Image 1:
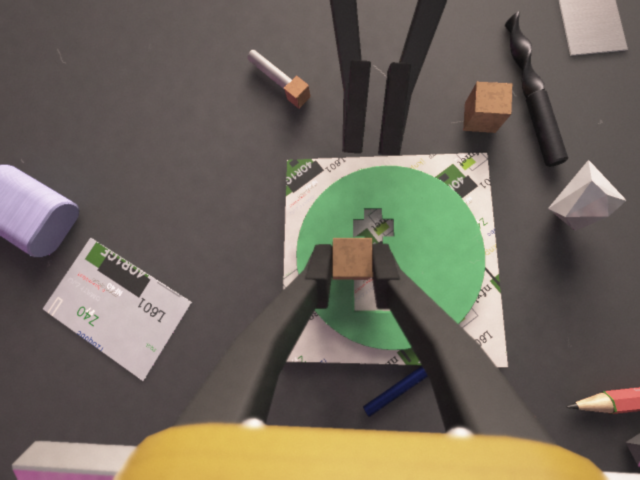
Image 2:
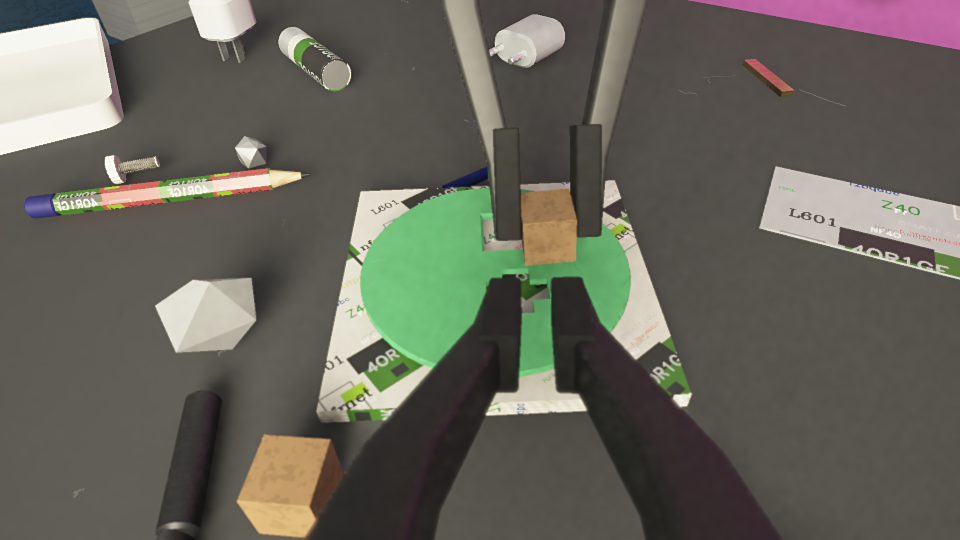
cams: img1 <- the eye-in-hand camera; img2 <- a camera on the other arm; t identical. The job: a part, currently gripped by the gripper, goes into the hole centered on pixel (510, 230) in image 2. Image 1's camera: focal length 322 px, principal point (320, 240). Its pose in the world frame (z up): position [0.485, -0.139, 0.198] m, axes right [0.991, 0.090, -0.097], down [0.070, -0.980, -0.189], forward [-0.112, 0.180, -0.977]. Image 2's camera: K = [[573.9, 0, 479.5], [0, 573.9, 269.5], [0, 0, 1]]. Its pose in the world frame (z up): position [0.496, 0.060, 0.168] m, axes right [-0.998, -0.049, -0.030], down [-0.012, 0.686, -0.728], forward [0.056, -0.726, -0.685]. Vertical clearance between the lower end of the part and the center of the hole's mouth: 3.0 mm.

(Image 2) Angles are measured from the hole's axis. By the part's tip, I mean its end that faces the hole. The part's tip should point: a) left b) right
a

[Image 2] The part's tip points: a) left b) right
b

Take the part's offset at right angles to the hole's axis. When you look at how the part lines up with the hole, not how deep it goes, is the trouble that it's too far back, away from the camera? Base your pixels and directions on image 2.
No

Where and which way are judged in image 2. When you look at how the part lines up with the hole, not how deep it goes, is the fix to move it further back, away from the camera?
Yes

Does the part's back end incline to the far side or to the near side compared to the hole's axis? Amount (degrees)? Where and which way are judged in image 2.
0°

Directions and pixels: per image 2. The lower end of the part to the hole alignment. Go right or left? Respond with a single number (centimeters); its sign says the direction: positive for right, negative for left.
-1.5

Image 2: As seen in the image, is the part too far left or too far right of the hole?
Too far right
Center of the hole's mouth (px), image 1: (374, 289)
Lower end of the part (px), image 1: (350, 262)
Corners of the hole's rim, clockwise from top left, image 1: (353, 269), (395, 269), (396, 311), (354, 310)
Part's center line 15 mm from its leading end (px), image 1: (351, 258)
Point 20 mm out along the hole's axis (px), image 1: (377, 288)
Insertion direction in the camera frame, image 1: [0.10, 0.19, 0.98]
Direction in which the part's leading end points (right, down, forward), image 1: [0.03, 0.19, 0.98]
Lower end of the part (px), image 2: (547, 247)
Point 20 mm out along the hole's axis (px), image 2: (510, 191)
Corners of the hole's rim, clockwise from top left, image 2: (482, 214), (534, 212), (540, 246), (484, 249)
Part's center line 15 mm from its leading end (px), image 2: (546, 217)
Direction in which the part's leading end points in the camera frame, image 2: [0.09, 0.72, 0.68]
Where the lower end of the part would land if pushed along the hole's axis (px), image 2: (547, 252)
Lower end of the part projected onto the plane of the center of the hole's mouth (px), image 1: (350, 262)
